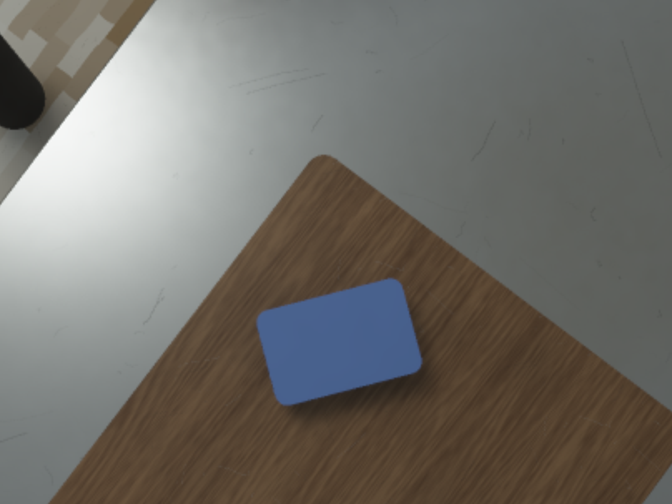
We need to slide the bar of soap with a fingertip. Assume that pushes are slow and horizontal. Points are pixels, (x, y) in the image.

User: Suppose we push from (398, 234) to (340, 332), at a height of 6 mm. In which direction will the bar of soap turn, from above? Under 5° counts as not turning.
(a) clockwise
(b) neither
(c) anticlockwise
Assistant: a
